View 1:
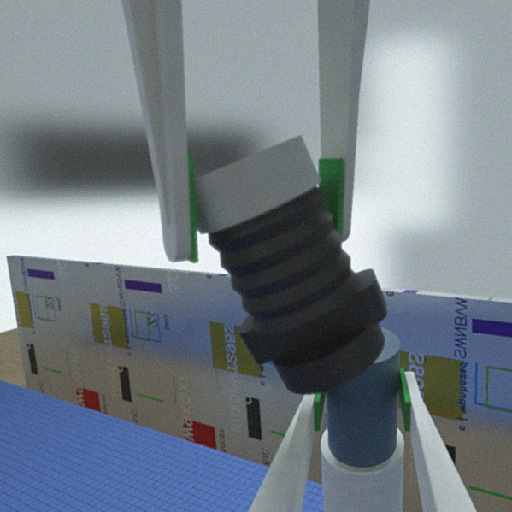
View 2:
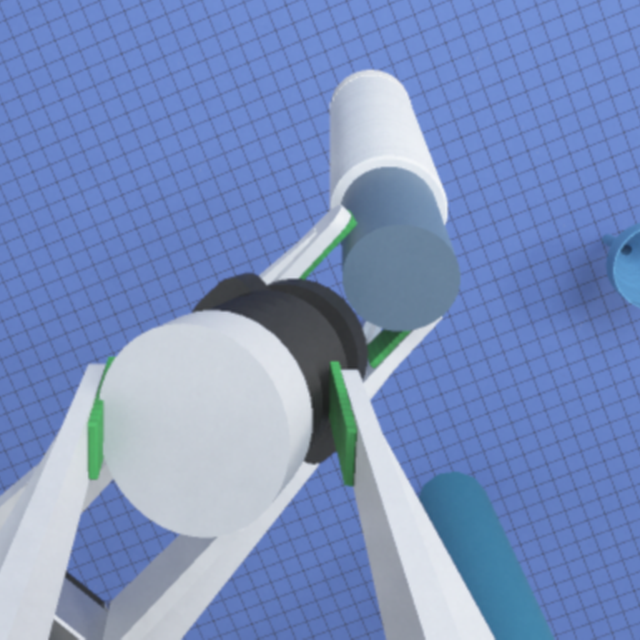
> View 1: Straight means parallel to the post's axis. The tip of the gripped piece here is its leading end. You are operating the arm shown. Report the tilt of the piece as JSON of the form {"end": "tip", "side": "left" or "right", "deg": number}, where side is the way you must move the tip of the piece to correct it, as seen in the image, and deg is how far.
{"end": "tip", "side": "left", "deg": 22}
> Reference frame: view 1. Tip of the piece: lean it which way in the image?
Left
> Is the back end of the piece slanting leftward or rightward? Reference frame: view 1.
It slants leftward.
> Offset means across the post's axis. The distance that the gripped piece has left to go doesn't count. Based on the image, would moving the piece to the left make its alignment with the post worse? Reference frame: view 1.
Yes
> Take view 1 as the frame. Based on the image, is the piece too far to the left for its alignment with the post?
Yes
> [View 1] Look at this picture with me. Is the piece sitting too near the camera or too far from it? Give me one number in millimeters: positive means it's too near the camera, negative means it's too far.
+22.8 mm
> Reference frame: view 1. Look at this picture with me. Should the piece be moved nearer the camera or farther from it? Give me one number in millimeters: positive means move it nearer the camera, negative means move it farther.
-22.8 mm
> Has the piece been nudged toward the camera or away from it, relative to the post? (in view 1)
Toward it
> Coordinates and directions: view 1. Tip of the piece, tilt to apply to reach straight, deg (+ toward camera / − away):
-3°
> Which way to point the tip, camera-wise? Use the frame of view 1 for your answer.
Away from the camera.
